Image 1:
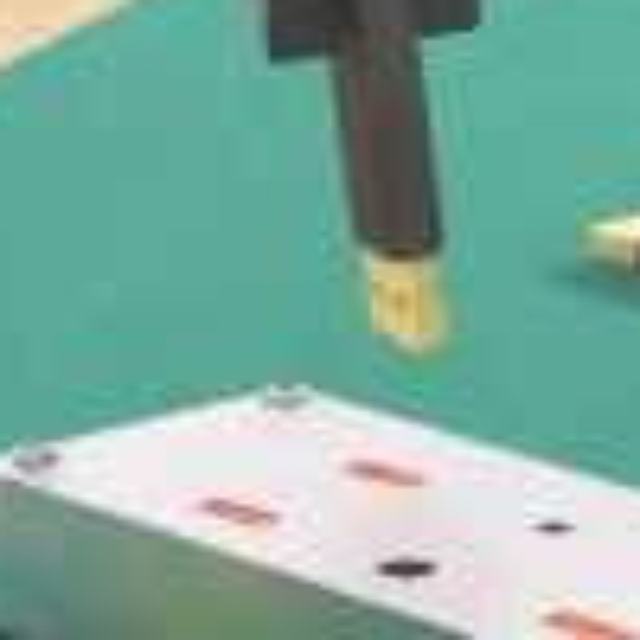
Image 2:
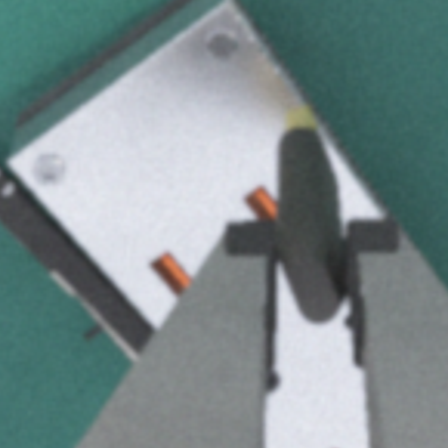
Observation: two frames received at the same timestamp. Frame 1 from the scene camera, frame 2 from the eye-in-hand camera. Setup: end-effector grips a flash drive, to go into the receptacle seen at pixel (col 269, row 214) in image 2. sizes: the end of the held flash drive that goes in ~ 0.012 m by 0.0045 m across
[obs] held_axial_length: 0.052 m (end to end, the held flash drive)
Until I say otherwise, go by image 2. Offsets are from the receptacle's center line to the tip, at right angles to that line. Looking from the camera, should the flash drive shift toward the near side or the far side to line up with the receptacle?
Far side
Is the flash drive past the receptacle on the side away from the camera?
No
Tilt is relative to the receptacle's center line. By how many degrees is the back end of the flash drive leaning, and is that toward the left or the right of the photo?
9°, toward the left.
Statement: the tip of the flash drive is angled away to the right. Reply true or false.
true
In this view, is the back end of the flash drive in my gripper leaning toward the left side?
Yes
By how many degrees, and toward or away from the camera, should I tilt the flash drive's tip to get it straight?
3 degrees, away from the camera.
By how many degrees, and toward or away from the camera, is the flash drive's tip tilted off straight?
3 degrees, toward the camera.
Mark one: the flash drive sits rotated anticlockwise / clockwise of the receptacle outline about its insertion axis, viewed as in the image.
clockwise
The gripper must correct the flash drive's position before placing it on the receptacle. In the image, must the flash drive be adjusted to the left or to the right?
To the left
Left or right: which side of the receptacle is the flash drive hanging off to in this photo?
right
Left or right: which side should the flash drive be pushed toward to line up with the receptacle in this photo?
left
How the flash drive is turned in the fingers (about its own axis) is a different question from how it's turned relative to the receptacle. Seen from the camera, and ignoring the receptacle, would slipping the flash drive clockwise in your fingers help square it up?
Yes
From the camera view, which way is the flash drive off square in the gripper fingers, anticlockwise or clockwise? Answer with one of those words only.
anticlockwise
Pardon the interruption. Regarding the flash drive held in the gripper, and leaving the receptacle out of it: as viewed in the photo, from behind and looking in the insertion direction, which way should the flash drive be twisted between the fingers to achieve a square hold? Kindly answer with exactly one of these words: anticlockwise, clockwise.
clockwise
